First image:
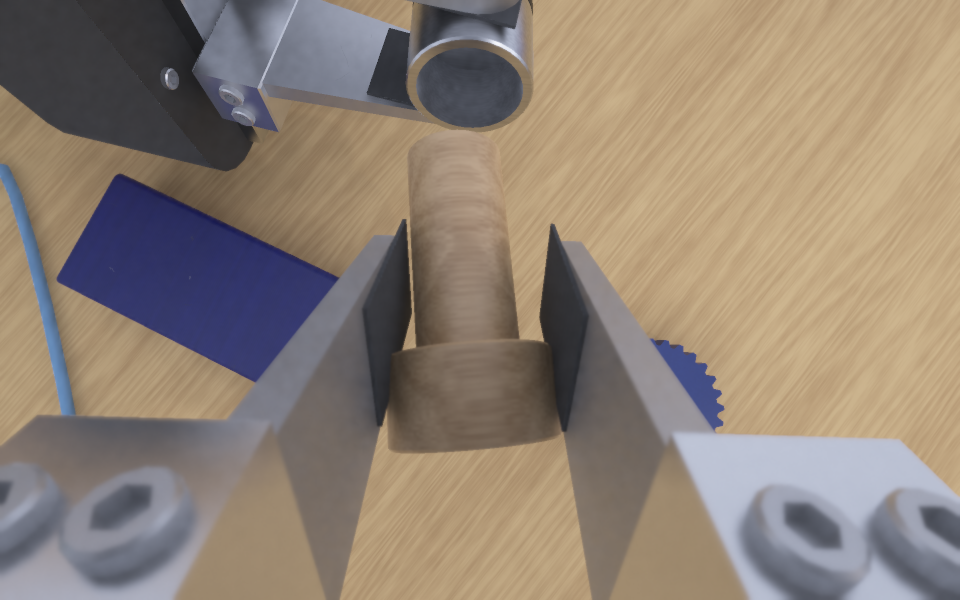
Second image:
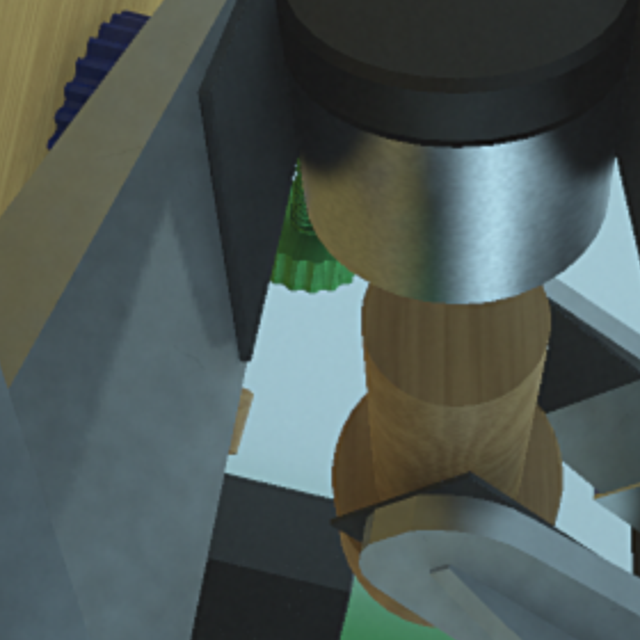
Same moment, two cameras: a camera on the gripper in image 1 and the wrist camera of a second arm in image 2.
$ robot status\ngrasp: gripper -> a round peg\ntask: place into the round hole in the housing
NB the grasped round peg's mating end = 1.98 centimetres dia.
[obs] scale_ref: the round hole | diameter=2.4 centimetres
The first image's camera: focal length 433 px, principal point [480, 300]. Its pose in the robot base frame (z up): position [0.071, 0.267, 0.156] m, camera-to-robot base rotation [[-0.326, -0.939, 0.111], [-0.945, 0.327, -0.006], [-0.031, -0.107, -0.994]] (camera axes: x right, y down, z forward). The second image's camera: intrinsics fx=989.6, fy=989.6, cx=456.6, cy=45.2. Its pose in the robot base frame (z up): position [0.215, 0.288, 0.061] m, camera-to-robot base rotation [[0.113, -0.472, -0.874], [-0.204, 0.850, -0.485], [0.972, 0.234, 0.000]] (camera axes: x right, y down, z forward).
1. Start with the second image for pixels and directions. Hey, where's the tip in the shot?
[455, 313]
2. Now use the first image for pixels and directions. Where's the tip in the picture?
[453, 158]
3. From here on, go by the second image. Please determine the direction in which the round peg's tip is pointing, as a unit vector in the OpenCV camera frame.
[0.03, -0.69, -0.72]
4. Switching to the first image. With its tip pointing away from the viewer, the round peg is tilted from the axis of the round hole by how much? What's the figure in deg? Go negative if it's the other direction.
-2
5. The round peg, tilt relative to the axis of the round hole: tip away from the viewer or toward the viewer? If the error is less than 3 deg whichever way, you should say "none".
none
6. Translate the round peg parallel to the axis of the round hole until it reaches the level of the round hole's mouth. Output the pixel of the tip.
[457, 91]
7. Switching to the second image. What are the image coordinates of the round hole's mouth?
[457, 179]
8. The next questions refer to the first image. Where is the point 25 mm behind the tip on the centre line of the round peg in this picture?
[462, 269]
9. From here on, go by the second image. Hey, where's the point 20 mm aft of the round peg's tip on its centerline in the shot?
[451, 397]
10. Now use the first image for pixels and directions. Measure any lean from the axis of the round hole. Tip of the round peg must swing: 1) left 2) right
2
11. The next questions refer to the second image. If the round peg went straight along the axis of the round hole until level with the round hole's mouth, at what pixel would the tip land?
[455, 201]
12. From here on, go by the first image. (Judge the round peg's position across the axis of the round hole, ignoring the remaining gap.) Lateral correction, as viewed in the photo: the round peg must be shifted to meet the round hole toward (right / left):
Right
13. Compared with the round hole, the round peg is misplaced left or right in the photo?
Left
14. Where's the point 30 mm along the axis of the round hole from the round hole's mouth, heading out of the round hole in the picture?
[464, 212]
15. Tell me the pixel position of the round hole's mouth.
[469, 92]
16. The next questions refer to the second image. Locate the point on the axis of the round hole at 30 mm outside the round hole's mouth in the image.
[457, 358]
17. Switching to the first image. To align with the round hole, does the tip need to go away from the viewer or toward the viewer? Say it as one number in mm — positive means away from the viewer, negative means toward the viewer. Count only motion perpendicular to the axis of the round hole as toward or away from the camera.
0.0
